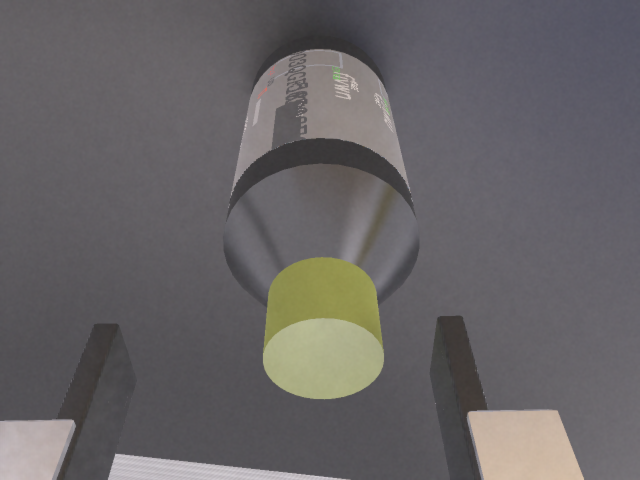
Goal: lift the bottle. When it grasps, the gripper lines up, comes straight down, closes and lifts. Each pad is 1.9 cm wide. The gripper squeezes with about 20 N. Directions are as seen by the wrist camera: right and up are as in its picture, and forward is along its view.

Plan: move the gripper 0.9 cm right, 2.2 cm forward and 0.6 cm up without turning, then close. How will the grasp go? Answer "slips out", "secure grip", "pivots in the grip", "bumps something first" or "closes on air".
secure grip

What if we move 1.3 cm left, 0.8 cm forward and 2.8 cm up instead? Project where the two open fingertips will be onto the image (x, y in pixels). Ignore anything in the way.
(83, 226) and (370, 219)

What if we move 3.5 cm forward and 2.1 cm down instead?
(169, 403) and (408, 397)

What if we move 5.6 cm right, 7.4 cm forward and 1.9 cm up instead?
(362, 255) and (556, 251)

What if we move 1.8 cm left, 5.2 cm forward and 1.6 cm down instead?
(124, 374) and (342, 369)

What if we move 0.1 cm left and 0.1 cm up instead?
(125, 350) and (429, 343)

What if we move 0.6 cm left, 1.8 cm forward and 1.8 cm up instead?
(127, 267) and (393, 260)

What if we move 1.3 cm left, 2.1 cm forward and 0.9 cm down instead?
(102, 373) and (363, 367)
